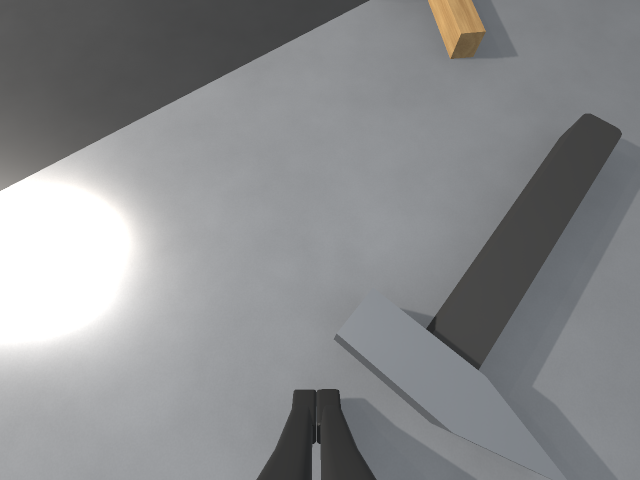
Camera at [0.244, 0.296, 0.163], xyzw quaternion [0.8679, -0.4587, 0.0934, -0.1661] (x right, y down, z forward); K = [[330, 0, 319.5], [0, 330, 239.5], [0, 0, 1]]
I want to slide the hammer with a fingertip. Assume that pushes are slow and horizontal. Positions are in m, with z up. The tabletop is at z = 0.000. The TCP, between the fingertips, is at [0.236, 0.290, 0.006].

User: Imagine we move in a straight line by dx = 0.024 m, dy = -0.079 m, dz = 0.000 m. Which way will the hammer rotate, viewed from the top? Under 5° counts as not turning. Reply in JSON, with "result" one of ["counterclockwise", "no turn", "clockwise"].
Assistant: {"result": "no turn"}
